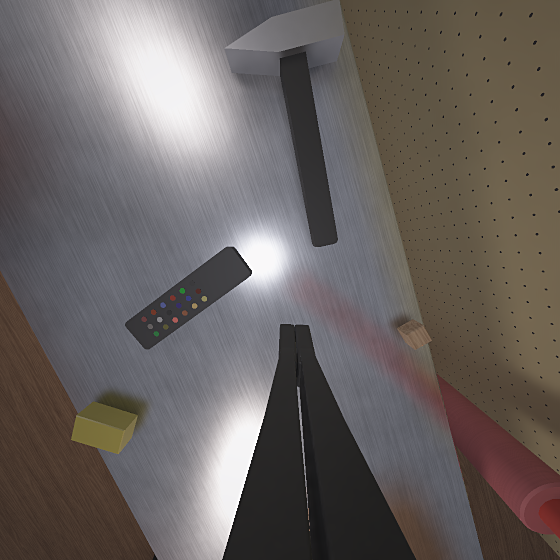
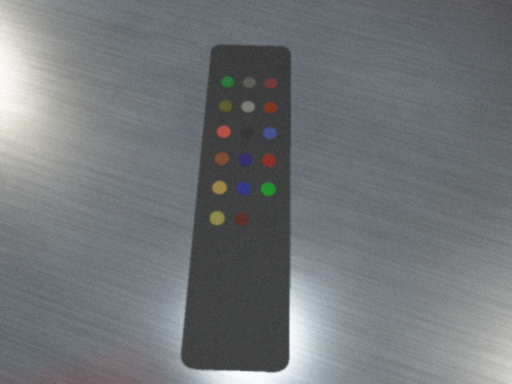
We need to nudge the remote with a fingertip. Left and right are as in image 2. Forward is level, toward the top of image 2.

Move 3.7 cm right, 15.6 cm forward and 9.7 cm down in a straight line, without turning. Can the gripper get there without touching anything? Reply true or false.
true
